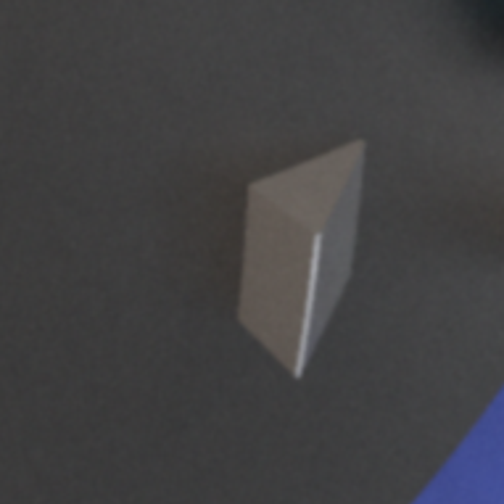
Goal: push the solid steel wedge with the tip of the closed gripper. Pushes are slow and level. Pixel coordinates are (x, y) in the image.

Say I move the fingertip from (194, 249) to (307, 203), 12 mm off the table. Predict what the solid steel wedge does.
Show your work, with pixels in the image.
In the image, it goes mostly right.
The center of mass is at (306, 254).
The push's line passes above the center of mass.
Pushing right, above the center of mass, turns it clockwise.
Answer: It slides, and turns clockwise by about 30° (seen from above).
